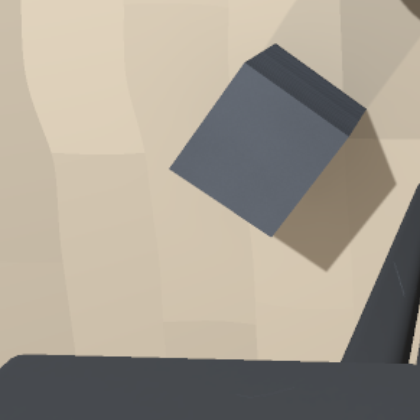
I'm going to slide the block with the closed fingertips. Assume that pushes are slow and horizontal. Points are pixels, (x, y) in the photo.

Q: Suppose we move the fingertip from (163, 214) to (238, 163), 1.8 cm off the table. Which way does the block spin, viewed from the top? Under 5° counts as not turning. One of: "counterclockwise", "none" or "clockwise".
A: none
